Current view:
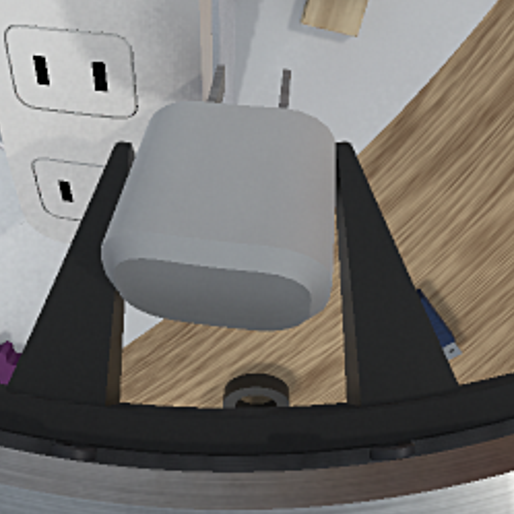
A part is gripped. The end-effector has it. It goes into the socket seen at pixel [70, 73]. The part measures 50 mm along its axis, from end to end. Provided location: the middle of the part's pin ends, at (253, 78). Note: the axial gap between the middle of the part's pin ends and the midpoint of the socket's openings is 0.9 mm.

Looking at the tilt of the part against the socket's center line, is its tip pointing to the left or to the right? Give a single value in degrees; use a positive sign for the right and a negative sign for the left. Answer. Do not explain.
4
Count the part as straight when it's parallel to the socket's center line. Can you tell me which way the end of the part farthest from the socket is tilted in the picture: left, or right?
Left
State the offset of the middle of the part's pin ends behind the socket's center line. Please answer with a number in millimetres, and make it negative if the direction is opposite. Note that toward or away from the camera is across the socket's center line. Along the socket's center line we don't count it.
-12.3
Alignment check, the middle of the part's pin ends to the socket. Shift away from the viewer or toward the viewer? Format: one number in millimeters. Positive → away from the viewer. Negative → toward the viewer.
12.3
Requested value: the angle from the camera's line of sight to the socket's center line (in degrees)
40
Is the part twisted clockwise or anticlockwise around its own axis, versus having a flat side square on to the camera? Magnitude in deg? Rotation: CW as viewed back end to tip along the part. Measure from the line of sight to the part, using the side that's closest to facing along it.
7° anticlockwise
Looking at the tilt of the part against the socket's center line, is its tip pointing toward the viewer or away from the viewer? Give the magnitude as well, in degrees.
6° toward
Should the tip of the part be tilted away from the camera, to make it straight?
Yes
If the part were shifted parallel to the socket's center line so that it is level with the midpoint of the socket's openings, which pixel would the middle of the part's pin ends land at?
(254, 75)
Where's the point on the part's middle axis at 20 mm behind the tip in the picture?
(240, 151)
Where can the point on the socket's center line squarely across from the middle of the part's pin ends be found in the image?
(68, 76)
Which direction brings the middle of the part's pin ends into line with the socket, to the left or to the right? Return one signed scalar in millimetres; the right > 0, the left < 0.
-35.5
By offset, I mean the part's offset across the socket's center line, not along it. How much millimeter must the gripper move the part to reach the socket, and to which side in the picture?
35.5 mm to the left
